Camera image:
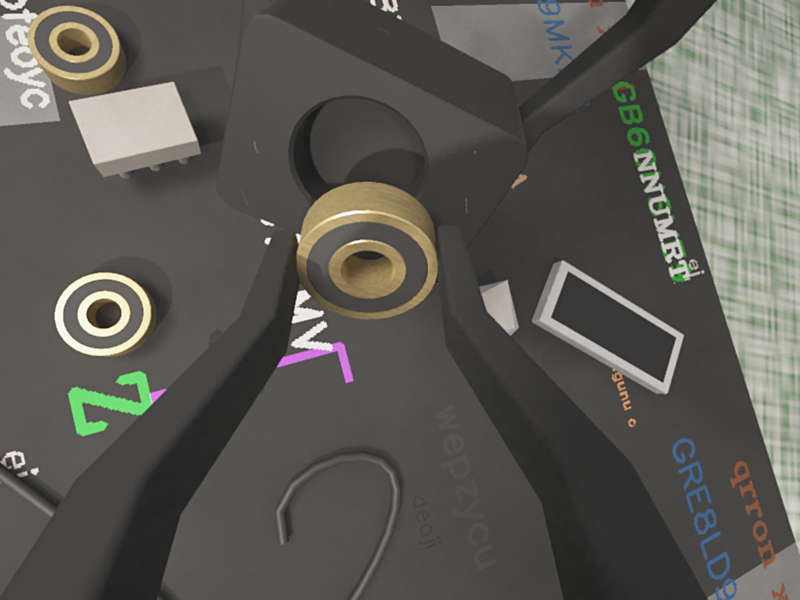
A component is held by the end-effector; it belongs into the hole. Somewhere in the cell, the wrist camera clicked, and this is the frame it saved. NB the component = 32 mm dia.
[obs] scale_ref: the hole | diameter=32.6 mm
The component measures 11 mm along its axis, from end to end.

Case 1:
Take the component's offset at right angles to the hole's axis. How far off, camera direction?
10.4 mm too far from the camera.
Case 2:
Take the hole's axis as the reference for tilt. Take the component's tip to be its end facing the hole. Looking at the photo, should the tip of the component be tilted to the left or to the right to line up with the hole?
To the right.
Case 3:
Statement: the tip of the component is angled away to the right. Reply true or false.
false
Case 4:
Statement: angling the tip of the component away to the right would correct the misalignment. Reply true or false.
true
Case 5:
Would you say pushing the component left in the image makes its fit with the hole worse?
No
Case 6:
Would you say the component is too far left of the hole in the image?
No
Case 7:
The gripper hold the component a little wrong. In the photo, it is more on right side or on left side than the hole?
Right side
